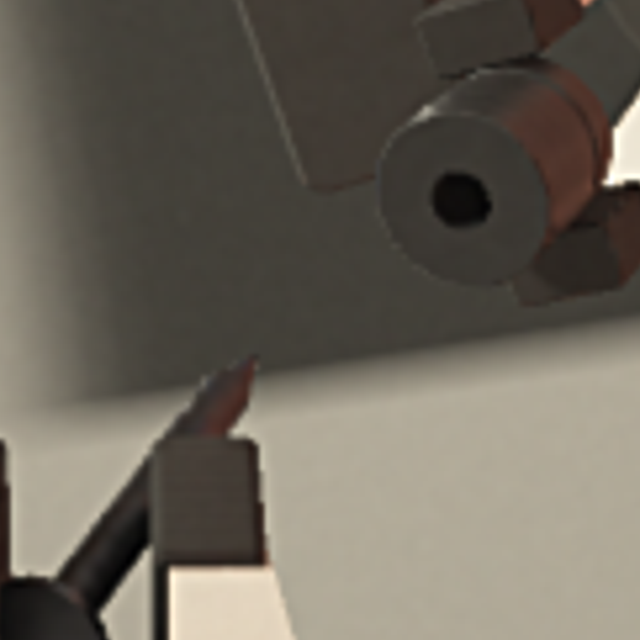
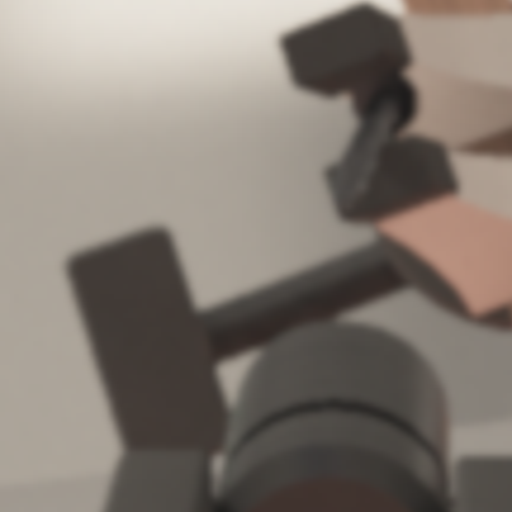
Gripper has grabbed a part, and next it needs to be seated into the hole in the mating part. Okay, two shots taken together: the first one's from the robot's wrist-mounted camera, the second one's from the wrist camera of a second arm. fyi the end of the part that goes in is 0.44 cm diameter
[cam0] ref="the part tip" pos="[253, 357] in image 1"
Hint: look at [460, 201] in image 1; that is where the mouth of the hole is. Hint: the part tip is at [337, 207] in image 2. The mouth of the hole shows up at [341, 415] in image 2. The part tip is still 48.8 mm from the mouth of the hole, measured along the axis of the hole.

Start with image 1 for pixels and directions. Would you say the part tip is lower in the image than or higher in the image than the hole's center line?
higher

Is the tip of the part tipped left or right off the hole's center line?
left

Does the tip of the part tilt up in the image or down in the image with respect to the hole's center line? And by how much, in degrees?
up, 6 deg

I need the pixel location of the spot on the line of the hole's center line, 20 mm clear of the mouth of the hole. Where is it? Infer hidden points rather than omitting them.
[388, 266]

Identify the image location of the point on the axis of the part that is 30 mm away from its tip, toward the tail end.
[107, 553]

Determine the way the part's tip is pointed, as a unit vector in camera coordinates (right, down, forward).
[0.39, -0.36, 0.85]

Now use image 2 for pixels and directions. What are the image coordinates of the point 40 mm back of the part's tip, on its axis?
[385, 101]

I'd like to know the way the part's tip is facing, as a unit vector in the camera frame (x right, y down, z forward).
[-0.12, 0.29, -0.95]

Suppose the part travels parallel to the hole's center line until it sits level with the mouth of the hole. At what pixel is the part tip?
[316, 416]

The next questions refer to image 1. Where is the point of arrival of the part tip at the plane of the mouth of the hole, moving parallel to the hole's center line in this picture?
[454, 180]

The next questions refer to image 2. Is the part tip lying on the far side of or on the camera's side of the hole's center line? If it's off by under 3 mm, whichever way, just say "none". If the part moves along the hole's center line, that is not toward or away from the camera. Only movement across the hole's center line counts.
none

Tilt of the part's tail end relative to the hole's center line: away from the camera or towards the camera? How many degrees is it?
away, 1 deg
